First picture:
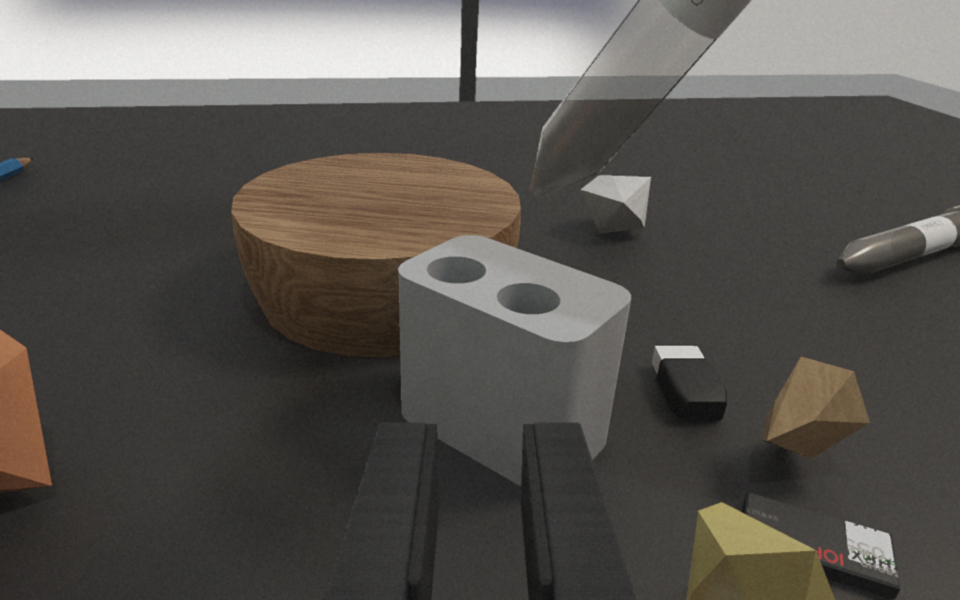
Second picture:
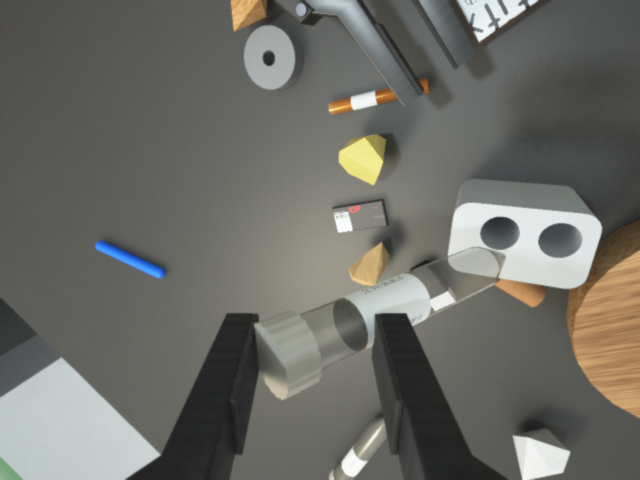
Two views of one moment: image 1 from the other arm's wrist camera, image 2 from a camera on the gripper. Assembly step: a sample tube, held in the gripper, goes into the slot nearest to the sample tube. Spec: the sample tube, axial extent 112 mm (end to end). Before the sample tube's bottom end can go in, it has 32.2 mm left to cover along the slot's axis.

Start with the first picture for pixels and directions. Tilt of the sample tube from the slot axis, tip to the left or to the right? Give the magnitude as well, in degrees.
28° left

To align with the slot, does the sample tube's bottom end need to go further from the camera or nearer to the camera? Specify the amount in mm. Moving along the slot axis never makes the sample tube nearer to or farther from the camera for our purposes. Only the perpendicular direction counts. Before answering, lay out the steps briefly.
The first picture: tip at (537, 191), slot at (528, 298)
The second picture: tip at (501, 257), slot at (499, 233)
Let g be the gap along the axis, d the offset away from the first picture's camera, and s the offset to the right in the first picture
s ≈ 0.0 mm
In the first picture it looks 27.6 mm out along the axis: 0.87 g + 0.49 d = 27.6
In the second picture it looks 10.2 mm out along the axis: 0.35 g + 0.9 d + 0.28 s = 10.2
Solving: g = 32.4 mm, d = -1.3 mm
Answer: 1.3 mm further

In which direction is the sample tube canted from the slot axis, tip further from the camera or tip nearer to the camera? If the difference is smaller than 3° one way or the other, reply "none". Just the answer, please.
Further

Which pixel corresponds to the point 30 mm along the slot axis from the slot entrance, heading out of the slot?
(537, 197)

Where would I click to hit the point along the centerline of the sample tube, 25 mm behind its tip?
(595, 120)

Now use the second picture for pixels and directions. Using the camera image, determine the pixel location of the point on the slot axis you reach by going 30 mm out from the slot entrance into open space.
(501, 257)

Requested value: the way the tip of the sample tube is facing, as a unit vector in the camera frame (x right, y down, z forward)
[0.82, -0.24, 0.51]

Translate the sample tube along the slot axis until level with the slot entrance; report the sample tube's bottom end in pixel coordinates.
(498, 231)

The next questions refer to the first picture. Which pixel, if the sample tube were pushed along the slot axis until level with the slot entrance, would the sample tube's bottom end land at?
(528, 299)
